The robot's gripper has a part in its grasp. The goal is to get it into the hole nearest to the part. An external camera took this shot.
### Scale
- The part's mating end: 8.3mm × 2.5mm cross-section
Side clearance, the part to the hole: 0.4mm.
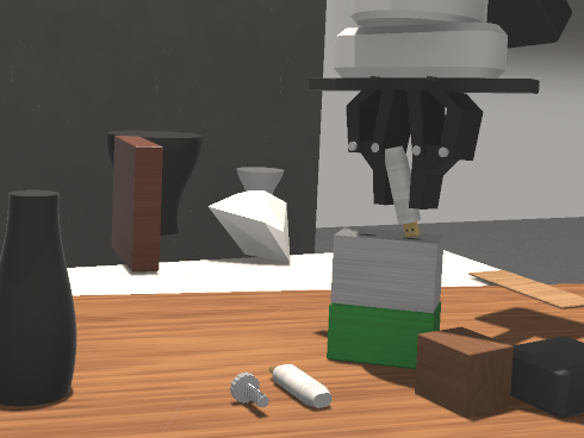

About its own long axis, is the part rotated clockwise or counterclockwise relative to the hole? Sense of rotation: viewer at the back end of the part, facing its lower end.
Clockwise

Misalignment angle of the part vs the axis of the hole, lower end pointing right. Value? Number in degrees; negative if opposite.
15

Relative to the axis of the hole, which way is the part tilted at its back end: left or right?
Left

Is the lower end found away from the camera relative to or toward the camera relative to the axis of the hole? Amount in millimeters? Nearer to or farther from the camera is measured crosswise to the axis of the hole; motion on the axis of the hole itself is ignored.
Unclear from this view: somewhere between 9 mm toward and 5 mm away. I'd look again from closer, or from another side.
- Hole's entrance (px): [412, 238]
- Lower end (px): [412, 236]
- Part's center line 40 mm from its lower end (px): [395, 154]
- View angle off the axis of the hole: 80°
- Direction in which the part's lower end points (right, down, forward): [0.21, 0.98, 0.03]
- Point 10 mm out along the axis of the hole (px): [413, 218]
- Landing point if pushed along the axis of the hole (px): [412, 238]
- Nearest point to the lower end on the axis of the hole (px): [412, 236]
